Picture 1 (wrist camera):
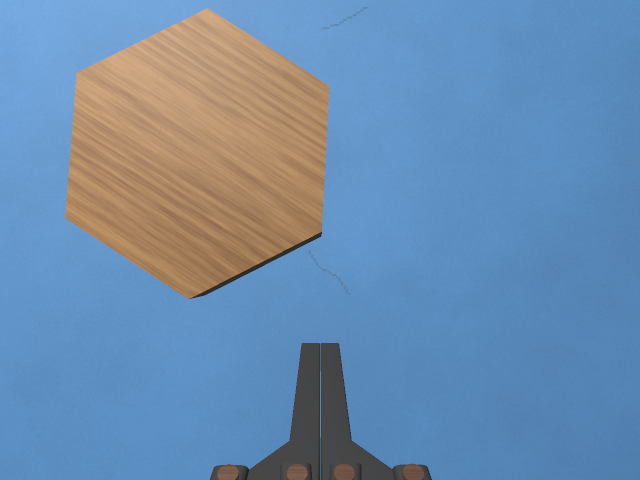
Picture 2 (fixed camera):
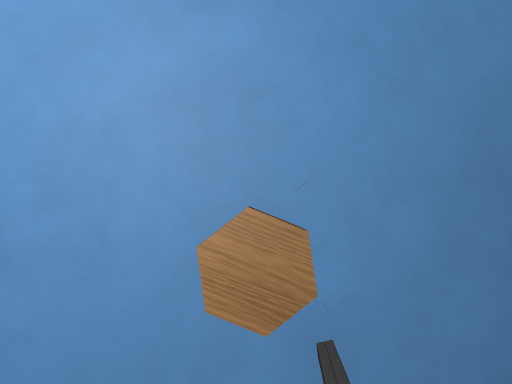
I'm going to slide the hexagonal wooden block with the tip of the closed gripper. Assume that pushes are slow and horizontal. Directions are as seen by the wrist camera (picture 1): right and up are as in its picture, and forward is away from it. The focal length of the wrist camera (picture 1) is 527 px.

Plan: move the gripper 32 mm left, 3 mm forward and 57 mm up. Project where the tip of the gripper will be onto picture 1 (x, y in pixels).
(213, 175)

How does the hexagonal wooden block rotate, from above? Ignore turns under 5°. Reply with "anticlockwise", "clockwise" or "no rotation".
no rotation

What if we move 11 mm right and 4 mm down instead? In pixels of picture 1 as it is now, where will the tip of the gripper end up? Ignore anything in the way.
(358, 377)

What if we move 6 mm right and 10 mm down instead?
(340, 398)
